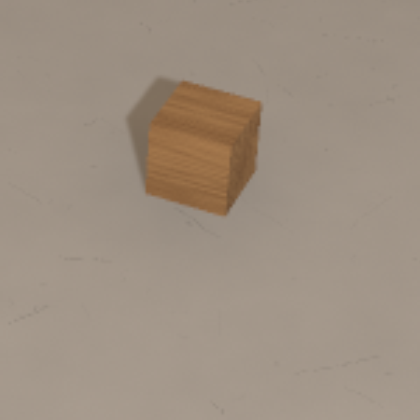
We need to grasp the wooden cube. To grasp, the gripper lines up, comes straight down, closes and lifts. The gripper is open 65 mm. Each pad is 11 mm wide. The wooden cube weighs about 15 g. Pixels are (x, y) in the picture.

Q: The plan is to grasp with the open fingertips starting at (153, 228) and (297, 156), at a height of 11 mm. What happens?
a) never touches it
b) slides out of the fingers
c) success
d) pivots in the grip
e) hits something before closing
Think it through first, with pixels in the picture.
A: Way in: clear.
The fingers overlap it by 18 mm from their tips.
They meet a corner or a slope.
That's too steep for friction to hold.
Answer: b
